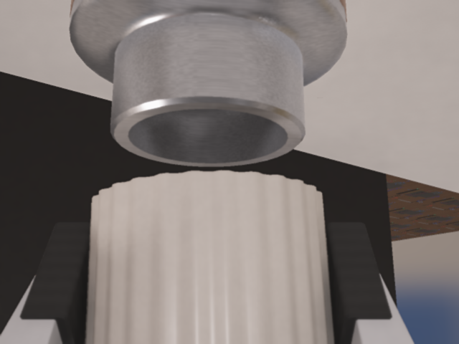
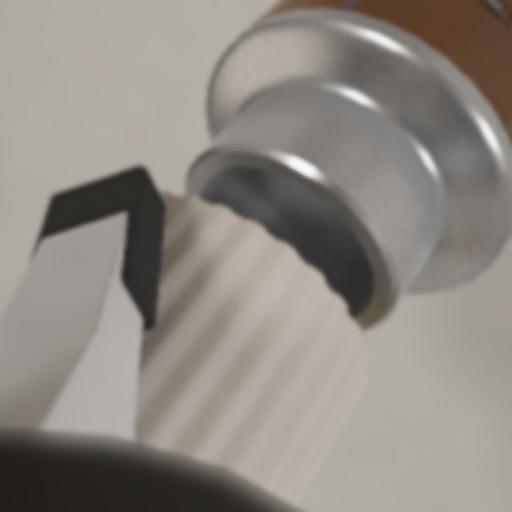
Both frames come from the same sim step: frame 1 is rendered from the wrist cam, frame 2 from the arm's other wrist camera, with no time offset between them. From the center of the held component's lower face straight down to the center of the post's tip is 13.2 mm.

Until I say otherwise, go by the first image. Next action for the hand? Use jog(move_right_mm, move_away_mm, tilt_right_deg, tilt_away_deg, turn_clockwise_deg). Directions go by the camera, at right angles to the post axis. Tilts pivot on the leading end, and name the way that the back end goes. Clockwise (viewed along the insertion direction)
jog(-0.1, -0.6, -2, 1, 0)
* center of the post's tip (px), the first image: (208, 139)
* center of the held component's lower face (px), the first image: (208, 204)
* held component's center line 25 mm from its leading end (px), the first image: (210, 338)
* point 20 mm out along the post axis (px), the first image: (207, 238)
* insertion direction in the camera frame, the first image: [0.00, -0.96, 0.28]
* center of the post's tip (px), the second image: (281, 248)
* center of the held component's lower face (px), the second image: (231, 306)
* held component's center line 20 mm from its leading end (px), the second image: (152, 412)
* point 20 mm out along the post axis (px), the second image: (208, 339)
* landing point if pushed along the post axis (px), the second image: (278, 248)
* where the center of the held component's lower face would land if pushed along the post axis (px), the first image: (208, 140)
